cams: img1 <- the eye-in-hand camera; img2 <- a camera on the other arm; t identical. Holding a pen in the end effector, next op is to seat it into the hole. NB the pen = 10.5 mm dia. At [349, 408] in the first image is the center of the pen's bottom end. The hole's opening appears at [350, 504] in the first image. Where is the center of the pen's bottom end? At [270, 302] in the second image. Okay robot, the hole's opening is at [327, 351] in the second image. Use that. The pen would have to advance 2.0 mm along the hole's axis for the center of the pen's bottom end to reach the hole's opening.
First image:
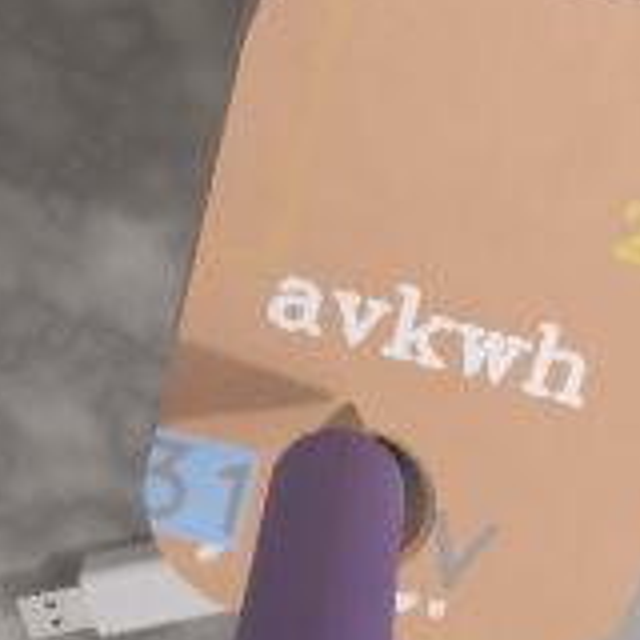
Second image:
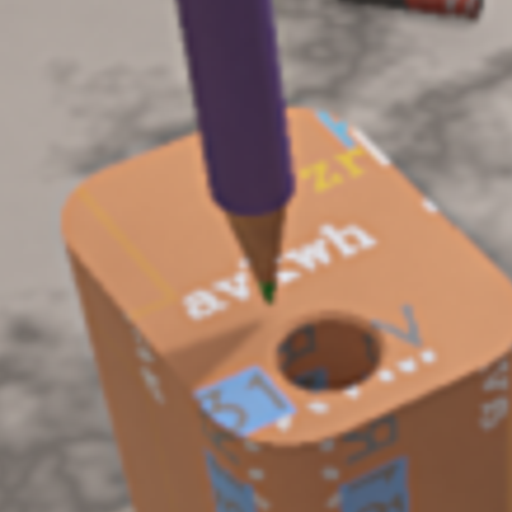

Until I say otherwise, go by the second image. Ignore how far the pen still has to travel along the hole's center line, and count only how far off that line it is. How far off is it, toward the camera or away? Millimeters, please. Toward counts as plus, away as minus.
-7.7 mm
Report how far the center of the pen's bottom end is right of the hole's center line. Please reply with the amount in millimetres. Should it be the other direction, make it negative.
-6.4
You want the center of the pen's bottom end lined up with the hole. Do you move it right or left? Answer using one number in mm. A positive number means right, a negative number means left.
6.4
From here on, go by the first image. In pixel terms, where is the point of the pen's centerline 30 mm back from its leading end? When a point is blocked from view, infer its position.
[325, 568]
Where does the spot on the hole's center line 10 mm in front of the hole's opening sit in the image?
[343, 556]
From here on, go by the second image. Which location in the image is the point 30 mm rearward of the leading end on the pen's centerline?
[236, 86]
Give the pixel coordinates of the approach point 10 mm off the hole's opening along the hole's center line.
[319, 286]
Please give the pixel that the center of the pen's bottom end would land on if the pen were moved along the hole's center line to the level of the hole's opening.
[271, 315]
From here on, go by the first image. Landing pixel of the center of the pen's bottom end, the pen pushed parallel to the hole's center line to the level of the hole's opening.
[350, 399]
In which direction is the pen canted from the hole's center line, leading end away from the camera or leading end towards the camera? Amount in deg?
away, 1°
